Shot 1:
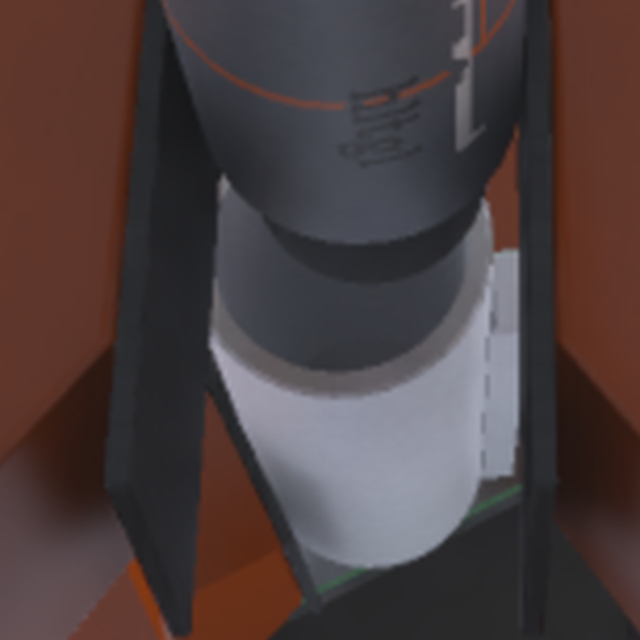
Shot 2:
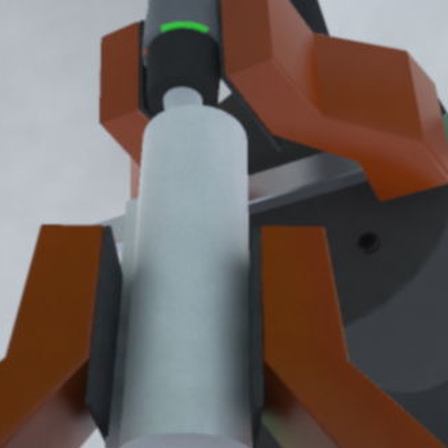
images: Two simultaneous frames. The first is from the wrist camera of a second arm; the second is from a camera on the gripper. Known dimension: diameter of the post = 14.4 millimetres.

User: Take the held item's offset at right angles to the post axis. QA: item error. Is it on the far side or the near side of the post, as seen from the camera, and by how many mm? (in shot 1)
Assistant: Near side, 0.7 mm

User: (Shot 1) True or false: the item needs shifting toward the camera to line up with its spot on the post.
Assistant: False

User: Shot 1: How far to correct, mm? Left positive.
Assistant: -2.4 mm

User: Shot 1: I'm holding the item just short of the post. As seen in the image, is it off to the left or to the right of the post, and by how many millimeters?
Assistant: To the left, 2.4 mm

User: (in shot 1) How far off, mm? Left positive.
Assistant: 2.4 mm
